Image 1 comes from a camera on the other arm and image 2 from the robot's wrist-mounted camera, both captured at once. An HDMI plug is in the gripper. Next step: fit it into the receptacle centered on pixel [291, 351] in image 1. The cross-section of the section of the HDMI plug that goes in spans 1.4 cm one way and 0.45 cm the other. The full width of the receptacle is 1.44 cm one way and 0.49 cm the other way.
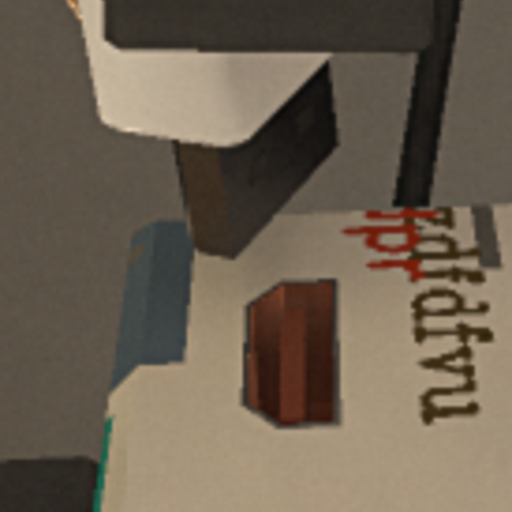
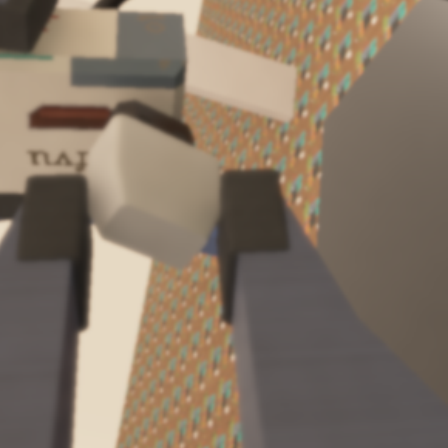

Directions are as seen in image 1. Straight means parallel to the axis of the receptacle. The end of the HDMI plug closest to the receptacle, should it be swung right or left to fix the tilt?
It should be swung left.
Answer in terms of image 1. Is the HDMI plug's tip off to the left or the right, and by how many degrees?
The right, 3.4°
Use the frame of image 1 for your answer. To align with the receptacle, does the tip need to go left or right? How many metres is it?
Right, 0.001 m
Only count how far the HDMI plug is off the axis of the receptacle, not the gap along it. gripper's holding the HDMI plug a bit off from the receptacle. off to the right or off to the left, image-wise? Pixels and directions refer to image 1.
to the left
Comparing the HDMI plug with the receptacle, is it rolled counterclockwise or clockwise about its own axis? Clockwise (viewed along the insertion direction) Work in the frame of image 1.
Clockwise
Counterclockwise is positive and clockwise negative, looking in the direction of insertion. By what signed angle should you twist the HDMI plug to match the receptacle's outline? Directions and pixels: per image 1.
+27.7°
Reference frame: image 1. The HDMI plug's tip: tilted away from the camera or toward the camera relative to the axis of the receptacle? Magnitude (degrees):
Away, 1.3°
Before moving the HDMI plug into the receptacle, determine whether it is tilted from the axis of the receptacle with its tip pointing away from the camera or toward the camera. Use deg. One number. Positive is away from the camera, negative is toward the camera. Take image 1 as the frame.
+1.3
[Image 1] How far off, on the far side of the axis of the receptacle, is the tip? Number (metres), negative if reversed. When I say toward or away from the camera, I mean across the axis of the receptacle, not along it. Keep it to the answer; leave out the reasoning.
+0.013
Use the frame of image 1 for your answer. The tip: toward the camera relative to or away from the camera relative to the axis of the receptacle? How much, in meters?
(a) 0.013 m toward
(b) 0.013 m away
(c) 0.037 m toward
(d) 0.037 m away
b
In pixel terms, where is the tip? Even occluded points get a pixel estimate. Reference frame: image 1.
[258, 197]
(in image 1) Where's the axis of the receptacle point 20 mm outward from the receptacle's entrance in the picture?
[269, 38]
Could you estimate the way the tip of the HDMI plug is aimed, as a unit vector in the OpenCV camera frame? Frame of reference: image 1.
[0.06, 0.84, 0.54]
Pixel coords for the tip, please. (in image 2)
[155, 121]
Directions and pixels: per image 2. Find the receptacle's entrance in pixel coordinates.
[74, 117]
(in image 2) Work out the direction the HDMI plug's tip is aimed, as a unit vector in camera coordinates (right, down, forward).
[-0.09, -0.54, 0.84]
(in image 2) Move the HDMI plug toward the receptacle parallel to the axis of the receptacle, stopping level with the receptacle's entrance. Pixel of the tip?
[155, 109]
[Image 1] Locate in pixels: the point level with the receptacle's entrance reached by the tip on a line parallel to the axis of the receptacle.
[261, 238]
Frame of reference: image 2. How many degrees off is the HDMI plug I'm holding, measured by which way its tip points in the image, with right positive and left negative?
1.5°
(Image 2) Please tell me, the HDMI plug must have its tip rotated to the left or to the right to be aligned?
To the left.
